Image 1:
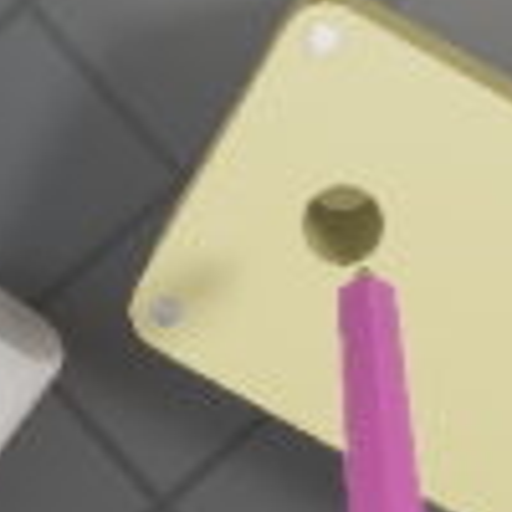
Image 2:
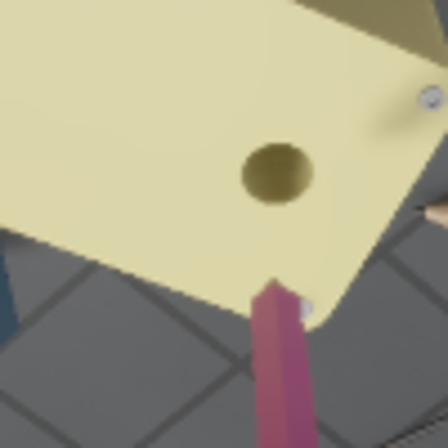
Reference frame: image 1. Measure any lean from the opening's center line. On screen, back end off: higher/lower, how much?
Lower, 12°

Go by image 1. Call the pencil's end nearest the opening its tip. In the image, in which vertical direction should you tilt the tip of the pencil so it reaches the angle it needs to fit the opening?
Down

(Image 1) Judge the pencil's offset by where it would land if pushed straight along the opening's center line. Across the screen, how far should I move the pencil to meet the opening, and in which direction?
2.6 mm to the left
